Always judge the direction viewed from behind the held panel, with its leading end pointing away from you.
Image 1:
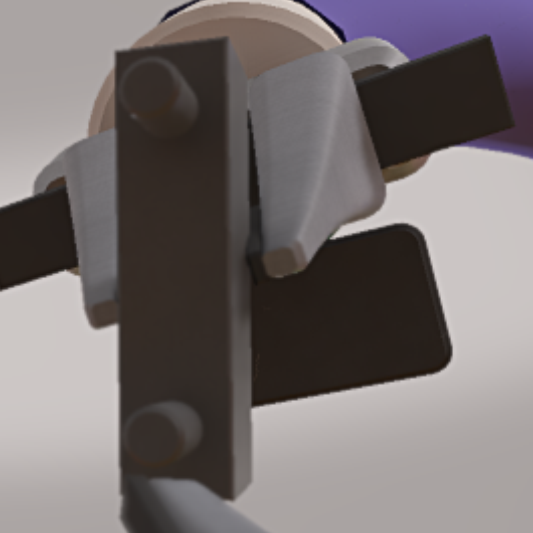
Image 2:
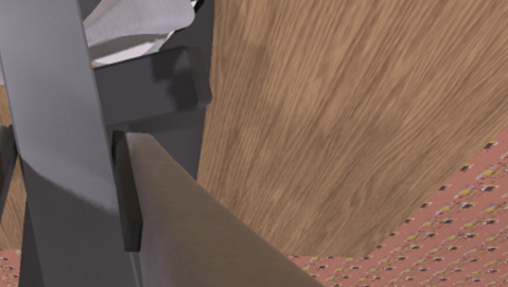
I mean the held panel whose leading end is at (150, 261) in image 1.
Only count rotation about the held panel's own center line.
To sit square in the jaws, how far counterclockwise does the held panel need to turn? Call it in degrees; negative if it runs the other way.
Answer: -15
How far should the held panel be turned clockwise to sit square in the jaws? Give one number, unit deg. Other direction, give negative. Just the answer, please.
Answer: 15
